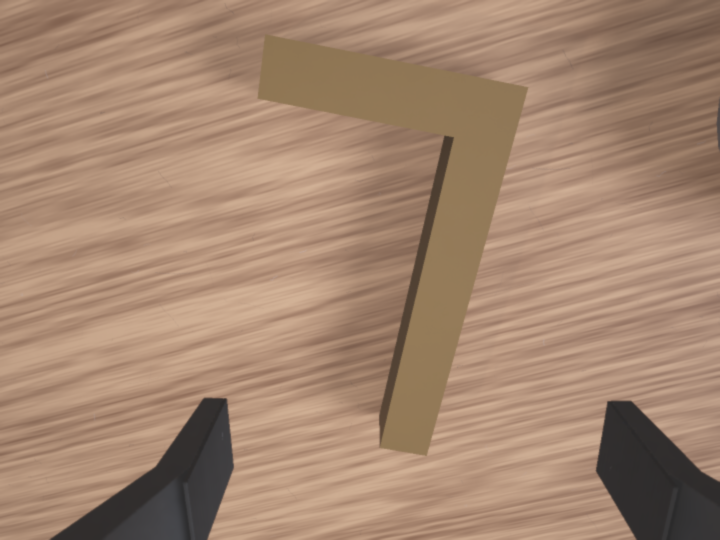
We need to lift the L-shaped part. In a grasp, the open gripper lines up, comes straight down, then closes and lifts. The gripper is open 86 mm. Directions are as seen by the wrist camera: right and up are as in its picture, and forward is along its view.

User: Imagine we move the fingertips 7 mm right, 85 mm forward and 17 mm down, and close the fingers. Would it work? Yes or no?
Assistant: No
